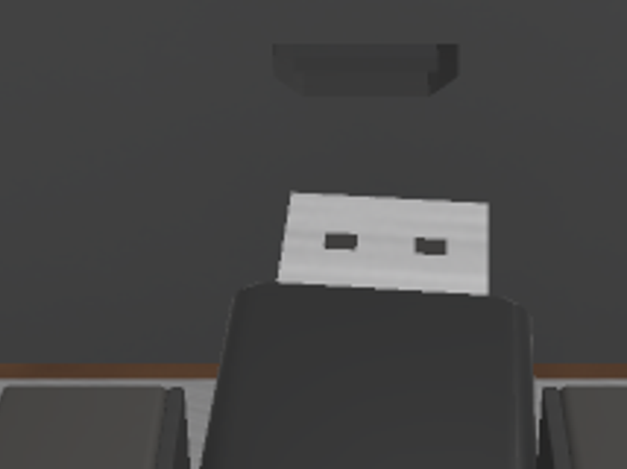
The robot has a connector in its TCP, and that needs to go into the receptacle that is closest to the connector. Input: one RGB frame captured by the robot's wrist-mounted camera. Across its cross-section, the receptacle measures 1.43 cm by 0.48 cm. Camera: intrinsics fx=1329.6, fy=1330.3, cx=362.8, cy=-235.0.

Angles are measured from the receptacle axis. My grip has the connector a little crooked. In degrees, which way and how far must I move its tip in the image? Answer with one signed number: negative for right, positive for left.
5°
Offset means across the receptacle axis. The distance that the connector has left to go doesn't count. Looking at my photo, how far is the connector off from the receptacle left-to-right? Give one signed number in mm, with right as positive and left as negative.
+1.6 mm
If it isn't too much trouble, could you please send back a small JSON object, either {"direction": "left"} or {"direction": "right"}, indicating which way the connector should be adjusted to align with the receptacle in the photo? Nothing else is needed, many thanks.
{"direction": "left"}
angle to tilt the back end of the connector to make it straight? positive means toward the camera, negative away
+8°
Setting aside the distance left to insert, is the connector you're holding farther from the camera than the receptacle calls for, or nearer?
Farther
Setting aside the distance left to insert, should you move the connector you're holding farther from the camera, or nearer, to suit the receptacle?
Nearer
